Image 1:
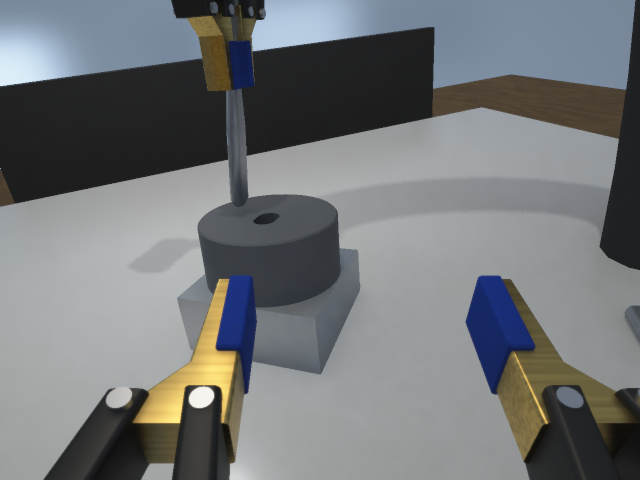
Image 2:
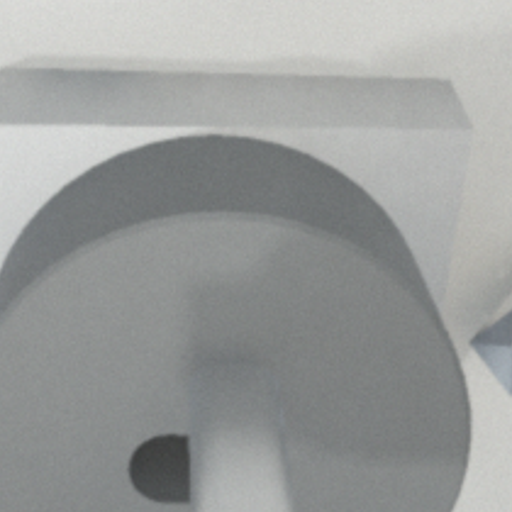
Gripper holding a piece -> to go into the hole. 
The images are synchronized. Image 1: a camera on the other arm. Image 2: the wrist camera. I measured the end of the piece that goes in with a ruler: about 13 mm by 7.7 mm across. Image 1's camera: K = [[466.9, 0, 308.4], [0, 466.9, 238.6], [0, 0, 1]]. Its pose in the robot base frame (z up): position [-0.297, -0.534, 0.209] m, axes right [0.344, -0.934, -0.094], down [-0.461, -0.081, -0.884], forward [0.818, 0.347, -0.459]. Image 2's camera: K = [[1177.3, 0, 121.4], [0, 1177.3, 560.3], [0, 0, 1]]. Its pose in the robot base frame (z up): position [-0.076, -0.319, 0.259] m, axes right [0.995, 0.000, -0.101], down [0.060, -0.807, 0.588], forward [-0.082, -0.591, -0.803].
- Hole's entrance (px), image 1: x=266, y=218
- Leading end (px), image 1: x=239, y=204
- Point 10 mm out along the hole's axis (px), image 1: x=264, y=201
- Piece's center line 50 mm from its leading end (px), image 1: x=235, y=118
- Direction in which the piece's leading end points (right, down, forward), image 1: [-0.01, 0.90, 0.43]
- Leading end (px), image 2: x=232, y=373
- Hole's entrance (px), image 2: x=185, y=470
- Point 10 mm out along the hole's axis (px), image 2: x=186, y=504
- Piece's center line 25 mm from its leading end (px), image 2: x=240, y=478
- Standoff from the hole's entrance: 5.2 mm
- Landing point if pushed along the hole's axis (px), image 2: x=230, y=357
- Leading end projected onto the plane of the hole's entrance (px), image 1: x=241, y=212
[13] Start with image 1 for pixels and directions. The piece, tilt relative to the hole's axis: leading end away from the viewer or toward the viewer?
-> Away
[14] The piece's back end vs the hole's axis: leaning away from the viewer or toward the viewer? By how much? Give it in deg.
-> Toward, 3°
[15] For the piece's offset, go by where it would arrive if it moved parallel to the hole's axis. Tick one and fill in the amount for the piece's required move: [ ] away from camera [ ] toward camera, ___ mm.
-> Toward camera, 15.0 mm
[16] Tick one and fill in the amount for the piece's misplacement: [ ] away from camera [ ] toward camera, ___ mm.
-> Away from camera, 15.0 mm
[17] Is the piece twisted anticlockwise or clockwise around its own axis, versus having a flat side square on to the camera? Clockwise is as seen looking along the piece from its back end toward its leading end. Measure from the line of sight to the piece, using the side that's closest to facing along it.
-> Clockwise
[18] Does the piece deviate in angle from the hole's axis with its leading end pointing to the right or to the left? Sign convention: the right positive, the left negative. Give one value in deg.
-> -4
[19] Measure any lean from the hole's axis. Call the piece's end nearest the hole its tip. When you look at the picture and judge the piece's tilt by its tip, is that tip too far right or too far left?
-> The tip is too far left.
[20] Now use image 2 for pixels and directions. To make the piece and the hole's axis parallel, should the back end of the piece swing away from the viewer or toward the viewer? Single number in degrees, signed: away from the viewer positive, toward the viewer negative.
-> -5
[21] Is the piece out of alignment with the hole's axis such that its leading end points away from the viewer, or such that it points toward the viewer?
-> Toward
